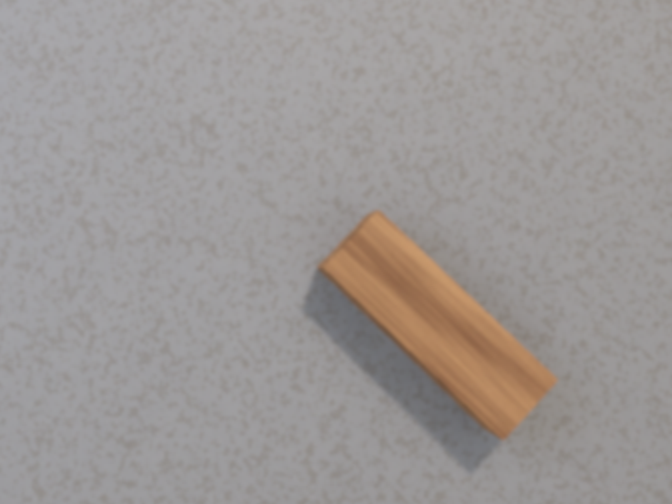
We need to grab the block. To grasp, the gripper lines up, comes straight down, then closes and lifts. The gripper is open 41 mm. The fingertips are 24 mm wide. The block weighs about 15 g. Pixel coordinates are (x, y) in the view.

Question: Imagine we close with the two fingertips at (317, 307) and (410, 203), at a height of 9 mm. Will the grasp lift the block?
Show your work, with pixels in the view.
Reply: Way in: clear.
The fingers overlap it by 7 mm from their tips.
Width at the pads: 23 mm
Once gripped, the pads press on it head-on.
Weight: about 15 g
Center of mass: (432, 321), 27 mm horizontally from the middle of where it's gripped
The pads can hold that.
Answer: Yes
